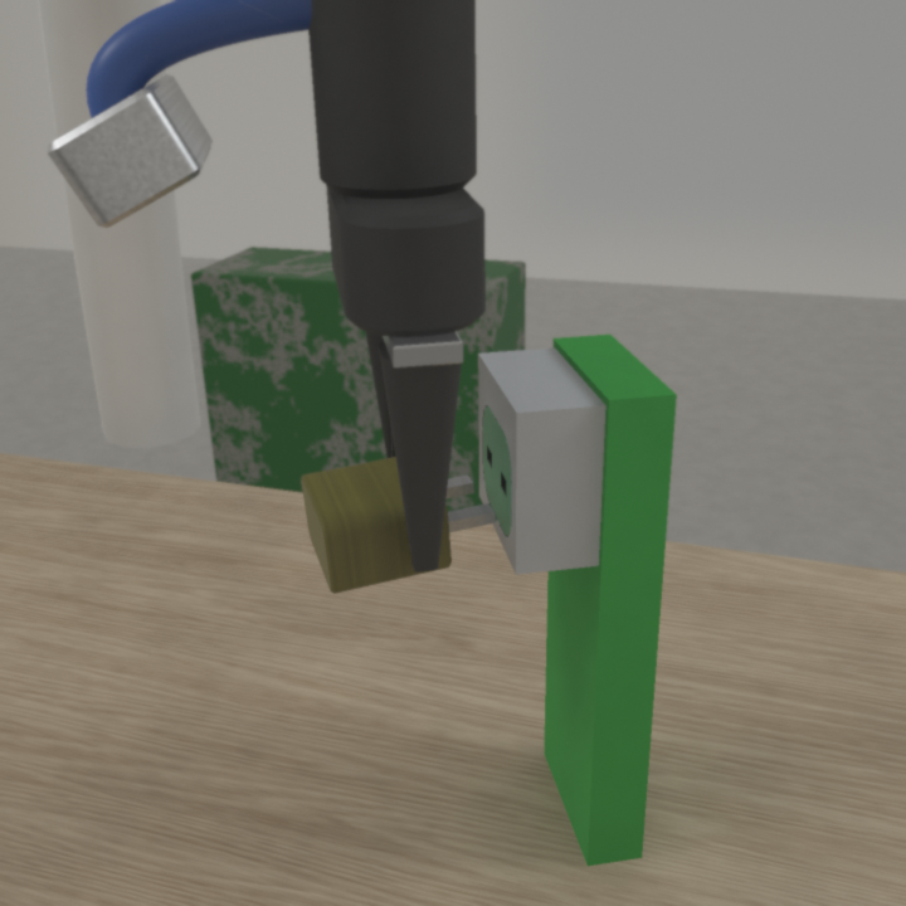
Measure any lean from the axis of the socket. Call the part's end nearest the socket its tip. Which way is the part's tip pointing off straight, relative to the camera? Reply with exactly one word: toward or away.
away
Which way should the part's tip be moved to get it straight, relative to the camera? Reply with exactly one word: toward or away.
toward
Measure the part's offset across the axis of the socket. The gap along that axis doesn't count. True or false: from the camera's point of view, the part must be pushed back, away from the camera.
False
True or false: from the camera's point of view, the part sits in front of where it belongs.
False
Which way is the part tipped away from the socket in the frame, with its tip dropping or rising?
rising
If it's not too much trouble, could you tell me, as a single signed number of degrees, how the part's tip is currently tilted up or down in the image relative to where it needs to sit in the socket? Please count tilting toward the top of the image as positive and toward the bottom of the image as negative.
+6°
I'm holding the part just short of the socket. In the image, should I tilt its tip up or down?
Down
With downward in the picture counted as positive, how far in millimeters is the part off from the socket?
+9 mm
